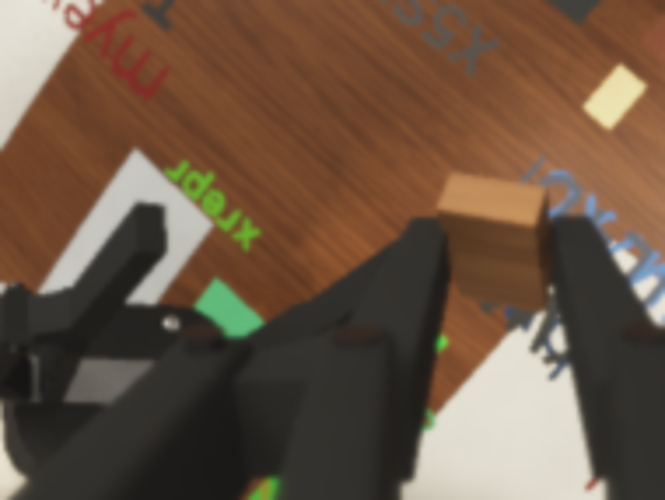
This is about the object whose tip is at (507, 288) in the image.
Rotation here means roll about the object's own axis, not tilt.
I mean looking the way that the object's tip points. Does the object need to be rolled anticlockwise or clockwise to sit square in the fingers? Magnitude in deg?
Anticlockwise, 16°

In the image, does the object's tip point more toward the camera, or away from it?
Away

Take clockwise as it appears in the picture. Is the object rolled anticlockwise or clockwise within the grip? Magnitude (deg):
Clockwise, 16°

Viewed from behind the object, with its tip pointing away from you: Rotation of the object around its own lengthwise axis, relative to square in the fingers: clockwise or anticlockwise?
Clockwise
